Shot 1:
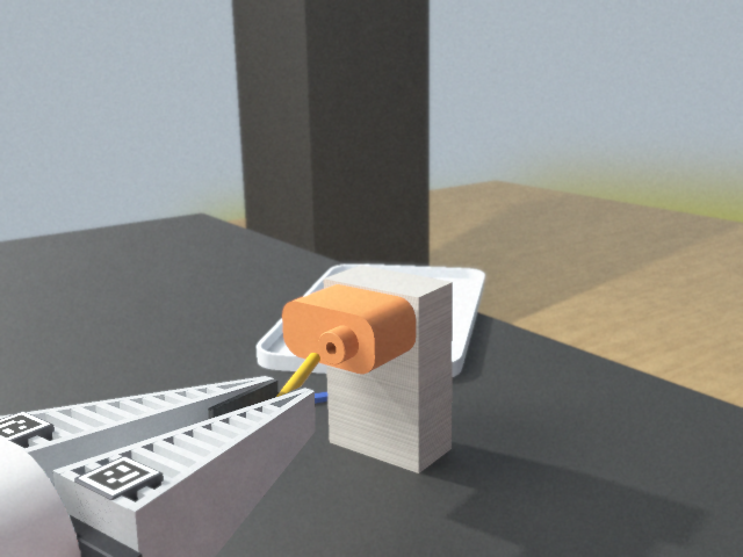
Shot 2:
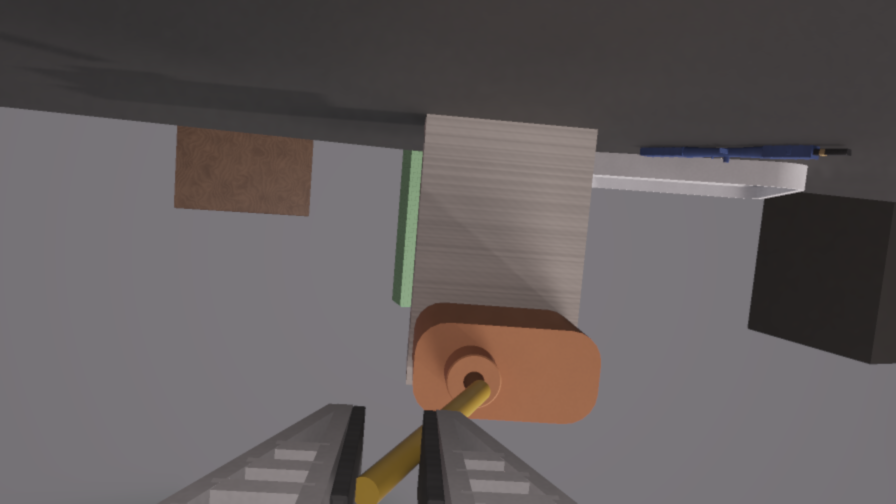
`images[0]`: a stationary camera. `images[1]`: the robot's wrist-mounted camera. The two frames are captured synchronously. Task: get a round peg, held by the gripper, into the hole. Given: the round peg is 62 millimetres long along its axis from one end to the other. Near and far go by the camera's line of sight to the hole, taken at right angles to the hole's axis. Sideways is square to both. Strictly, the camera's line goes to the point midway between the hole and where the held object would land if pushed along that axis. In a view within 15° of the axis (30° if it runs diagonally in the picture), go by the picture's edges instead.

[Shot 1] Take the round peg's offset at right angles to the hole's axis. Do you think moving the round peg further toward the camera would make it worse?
No

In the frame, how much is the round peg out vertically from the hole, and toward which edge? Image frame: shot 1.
1 mm, toward the bottom edge

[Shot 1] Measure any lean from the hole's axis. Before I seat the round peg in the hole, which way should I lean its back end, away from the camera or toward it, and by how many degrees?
Away from the camera, by 22 degrees.

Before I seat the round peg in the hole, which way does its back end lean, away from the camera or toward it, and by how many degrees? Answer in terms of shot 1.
Toward the camera, by 22 degrees.

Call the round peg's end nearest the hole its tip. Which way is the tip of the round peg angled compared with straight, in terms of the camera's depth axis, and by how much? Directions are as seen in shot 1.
Away from the camera, 22°

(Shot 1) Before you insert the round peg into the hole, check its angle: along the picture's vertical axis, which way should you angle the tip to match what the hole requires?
Down

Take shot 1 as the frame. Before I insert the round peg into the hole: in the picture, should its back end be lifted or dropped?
Lifted

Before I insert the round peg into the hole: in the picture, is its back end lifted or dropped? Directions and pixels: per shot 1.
Dropped
